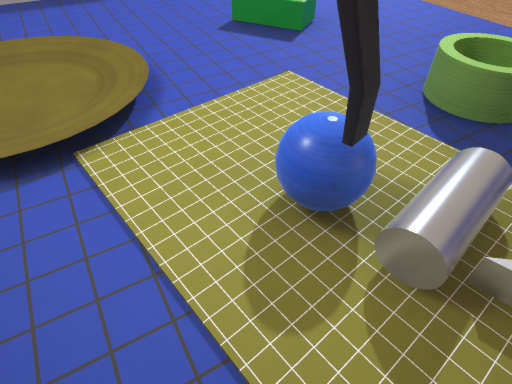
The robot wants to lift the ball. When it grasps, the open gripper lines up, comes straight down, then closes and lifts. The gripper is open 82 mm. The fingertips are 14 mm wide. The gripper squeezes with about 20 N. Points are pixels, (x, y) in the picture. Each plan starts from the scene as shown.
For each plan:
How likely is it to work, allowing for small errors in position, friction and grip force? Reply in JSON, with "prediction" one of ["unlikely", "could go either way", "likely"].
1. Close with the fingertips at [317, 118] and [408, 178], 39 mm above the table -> {"prediction": "unlikely"}
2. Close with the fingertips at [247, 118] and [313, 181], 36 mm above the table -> {"prediction": "unlikely"}
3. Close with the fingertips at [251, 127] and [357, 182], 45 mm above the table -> {"prediction": "could go either way"}
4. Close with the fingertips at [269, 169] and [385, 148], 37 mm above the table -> {"prediction": "likely"}
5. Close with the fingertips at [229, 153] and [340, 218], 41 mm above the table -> {"prediction": "unlikely"}
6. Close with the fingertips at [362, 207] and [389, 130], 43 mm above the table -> {"prediction": "unlikely"}
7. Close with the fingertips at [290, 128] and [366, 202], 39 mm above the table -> {"prediction": "likely"}
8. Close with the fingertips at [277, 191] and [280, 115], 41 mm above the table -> {"prediction": "unlikely"}
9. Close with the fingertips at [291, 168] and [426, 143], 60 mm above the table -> {"prediction": "unlikely"}
